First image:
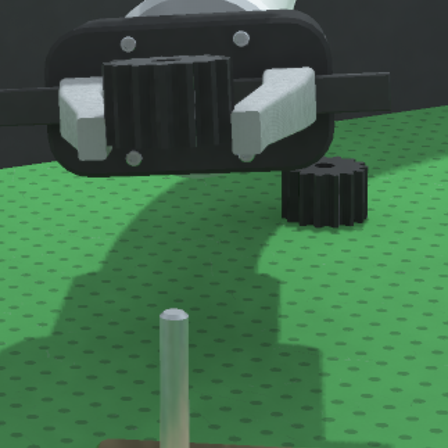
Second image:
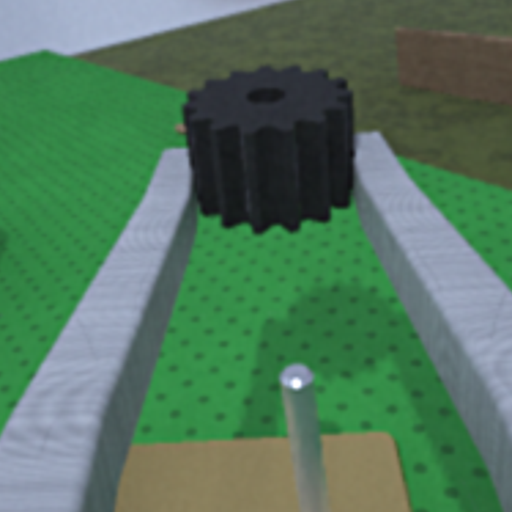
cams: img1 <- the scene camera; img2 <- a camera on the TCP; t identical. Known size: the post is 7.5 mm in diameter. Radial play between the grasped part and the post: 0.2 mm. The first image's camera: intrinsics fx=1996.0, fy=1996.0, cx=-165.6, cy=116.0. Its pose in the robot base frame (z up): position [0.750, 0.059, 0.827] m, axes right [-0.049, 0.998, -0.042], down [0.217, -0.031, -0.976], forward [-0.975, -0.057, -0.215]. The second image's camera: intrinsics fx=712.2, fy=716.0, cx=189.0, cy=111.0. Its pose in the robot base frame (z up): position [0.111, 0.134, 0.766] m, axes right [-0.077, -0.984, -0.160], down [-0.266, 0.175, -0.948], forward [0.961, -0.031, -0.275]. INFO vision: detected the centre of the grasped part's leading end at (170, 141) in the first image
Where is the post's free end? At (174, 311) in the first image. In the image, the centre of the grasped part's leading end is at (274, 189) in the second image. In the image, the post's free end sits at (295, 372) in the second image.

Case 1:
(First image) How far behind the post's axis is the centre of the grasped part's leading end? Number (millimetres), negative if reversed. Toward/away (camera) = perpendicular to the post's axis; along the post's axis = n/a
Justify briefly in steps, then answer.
The first image: bottom at (170, 141), post at (174, 311)
The second image: bottom at (274, 189), post at (295, 372)
Let g be the gap along the axis, d the offset away from the first image's camera, and s the offset to the right in the first image
s ≈ -0.7 mm
In the first image it looks 43.5 mm out along the axis: 0.95 g + 0.31 d = 43.5
In the second image it looks 35.4 mm out along the axis: 0.8 g - 0.6 d - 0.01 s = 35.4
Solving: g = 45.3 mm, d = 1.4 mm
Answer: 1.4

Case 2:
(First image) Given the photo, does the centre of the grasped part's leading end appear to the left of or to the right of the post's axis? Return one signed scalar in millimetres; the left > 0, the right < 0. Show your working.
Bottom at (170, 141), post at (174, 311)
Gap along the axis ≈ 45.3 mm
Pushed straight on, it lands at (171, 310)
Its miss has a component of 2.8 px to the left
Scale that way ≈ 3.88 px/mm
Offset = 2.8 / 3.88 = 0.7 mm
Answer: 0.7

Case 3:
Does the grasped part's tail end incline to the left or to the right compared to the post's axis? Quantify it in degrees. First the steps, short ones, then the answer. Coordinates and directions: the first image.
Bottom at (170, 141)
20 mm back along its center line: (166, 64)
If it were straight, that would be at (169, 65)
The difference has a component of 3.2 px to the left
At about 3.97 px/mm, that's 3.2 / 3.97 = 0.8 mm
Its tail end leans asin(0.8 / 20) = 2° that way, so its bottom points to the right
Answer: 2° left

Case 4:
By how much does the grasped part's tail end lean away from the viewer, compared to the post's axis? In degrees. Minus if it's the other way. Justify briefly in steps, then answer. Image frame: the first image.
If it were straight, the grasped part would be seen about 77° from end-on
It's seen about 84° from end-on
Its tail end leans 84 - 77 = 7° away from the viewer, so its bottom points toward the viewer
Answer: 7
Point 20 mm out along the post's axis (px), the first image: (173, 238)
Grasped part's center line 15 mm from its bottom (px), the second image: (268, 123)
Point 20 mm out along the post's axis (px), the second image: (285, 294)
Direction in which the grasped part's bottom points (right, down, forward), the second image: [0.12, 0.91, 0.40]
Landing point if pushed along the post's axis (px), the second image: (299, 375)

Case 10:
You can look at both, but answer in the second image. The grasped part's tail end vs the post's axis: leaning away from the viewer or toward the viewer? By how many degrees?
7° toward

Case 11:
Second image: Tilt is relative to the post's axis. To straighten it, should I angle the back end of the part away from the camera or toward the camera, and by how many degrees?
Away from the camera, 7 degrees
